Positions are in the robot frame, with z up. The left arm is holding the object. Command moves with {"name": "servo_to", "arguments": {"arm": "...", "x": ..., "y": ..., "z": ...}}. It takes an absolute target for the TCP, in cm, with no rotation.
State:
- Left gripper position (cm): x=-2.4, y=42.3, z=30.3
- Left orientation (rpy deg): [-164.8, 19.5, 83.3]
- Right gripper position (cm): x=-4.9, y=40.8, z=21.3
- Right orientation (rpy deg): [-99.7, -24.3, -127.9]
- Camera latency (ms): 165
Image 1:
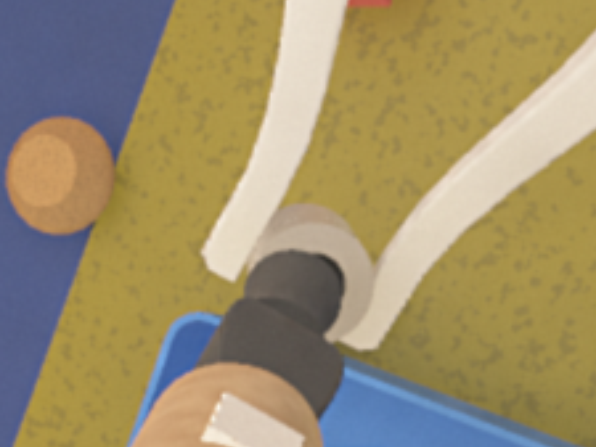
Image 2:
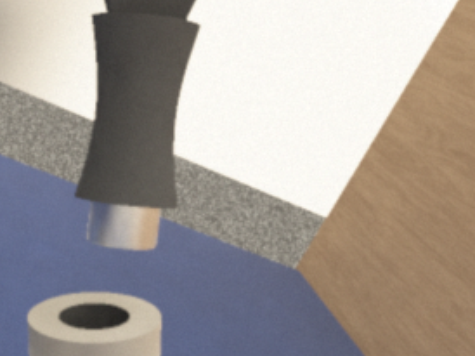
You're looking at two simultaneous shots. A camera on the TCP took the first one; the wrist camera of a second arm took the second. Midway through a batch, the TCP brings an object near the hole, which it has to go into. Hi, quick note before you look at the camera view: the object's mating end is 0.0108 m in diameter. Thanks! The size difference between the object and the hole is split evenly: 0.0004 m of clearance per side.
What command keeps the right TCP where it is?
{"name": "servo_to", "arguments": {"arm": "right", "x": -4.9, "y": 40.8, "z": 21.3}}
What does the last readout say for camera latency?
165 ms
